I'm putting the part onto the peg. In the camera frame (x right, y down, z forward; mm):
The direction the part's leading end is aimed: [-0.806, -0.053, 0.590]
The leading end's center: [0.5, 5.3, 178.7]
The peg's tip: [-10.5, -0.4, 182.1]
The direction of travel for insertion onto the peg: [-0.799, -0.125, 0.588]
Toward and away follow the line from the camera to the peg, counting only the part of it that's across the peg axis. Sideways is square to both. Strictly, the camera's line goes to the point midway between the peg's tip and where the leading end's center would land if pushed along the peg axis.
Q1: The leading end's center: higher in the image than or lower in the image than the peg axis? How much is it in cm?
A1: Lower, 0.39 cm

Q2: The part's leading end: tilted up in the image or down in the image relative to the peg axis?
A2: Down

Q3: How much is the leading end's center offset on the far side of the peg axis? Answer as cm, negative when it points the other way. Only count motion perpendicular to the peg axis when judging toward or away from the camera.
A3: 0.43
